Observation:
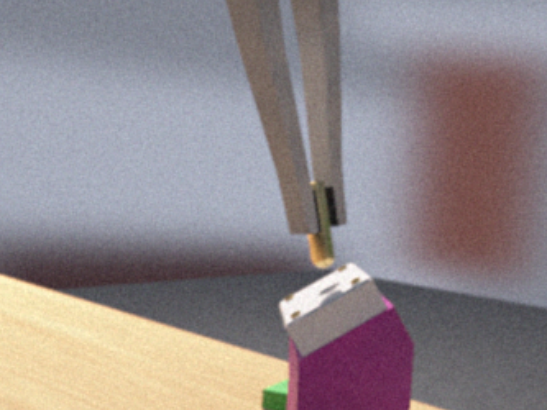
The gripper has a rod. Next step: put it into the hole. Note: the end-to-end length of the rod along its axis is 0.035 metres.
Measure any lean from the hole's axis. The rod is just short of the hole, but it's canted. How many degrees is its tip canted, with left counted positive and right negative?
+21°

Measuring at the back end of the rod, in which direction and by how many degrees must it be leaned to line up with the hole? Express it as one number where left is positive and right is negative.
+21°

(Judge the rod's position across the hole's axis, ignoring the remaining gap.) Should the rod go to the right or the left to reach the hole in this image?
The left

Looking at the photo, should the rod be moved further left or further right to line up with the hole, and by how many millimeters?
Further left, 3.2 mm
